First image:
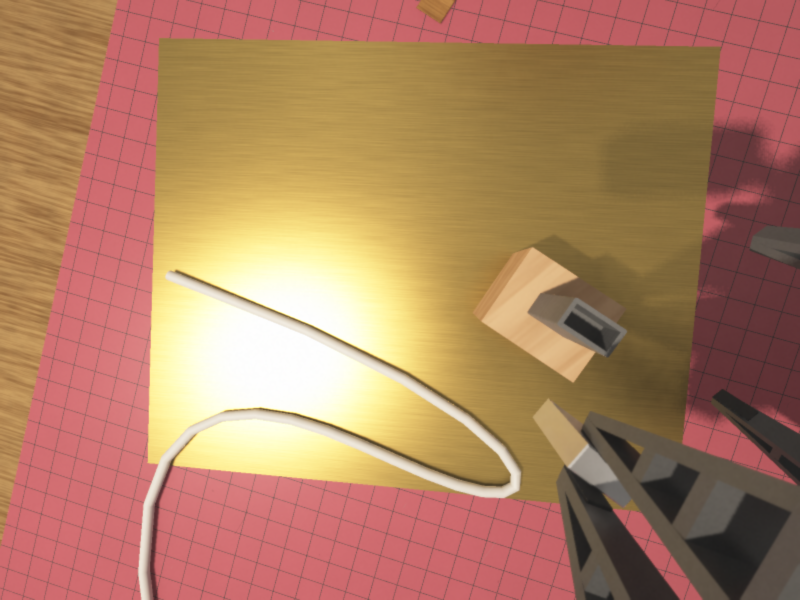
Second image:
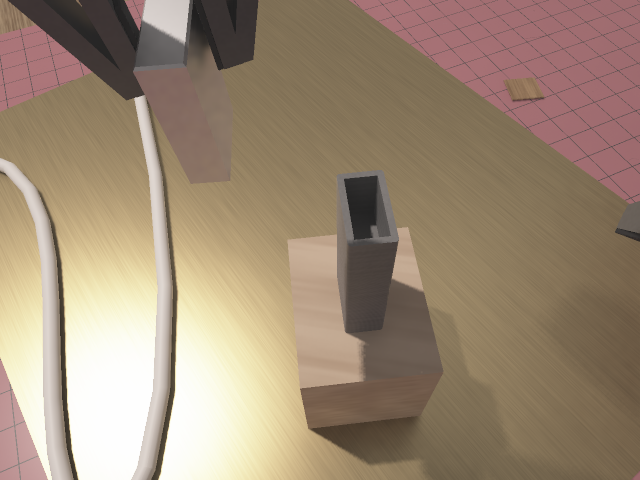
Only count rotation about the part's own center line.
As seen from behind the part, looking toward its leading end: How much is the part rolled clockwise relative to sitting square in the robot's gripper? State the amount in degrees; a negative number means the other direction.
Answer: 17
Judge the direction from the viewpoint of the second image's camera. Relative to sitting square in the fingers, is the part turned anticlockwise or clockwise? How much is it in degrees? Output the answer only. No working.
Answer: 17° clockwise
